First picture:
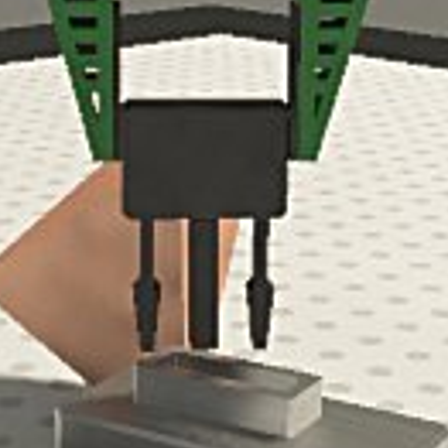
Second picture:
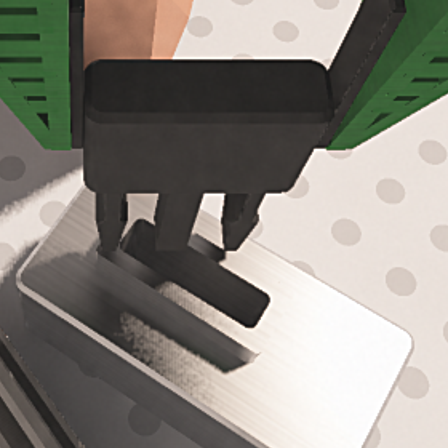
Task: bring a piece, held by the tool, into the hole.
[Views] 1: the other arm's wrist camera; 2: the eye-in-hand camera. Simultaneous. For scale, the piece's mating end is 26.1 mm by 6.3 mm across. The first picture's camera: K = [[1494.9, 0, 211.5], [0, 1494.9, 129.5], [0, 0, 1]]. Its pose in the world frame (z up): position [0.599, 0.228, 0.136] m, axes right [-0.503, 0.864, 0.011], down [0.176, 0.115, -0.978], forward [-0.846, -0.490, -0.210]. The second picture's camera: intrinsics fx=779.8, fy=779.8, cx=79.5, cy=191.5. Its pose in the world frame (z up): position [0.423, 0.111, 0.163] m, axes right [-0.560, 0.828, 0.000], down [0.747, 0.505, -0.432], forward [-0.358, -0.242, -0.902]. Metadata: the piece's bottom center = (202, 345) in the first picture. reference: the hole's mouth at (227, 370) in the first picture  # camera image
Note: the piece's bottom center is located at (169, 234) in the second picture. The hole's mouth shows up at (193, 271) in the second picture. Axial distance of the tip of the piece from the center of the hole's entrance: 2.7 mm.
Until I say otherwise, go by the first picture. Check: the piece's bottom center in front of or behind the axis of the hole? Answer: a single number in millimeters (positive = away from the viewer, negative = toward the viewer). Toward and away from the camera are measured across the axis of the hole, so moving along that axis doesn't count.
5.6
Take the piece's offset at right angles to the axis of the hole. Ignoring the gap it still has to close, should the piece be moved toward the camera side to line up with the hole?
Yes
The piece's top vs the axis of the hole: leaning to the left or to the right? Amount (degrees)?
0.0°
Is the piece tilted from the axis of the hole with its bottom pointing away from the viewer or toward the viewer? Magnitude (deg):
0.0°
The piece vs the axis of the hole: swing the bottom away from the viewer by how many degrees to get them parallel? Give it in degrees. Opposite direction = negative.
0.0
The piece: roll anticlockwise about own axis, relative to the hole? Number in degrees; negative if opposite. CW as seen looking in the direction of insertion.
34.1
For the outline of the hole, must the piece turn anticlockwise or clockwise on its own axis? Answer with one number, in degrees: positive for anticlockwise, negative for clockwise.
-34.1
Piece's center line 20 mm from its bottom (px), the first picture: (203, 241)
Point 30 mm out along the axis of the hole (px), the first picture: (230, 212)
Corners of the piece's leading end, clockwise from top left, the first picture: (139, 340), (263, 338), (267, 350), (139, 352)
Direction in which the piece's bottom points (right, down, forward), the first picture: [-0.01, 0.98, 0.21]
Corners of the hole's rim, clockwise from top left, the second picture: (138, 215), (273, 297), (252, 332), (116, 247)
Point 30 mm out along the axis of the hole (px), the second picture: (222, 198)
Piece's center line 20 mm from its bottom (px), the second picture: (183, 183)
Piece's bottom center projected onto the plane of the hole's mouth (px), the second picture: (167, 240)
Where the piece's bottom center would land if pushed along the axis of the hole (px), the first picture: (202, 359)
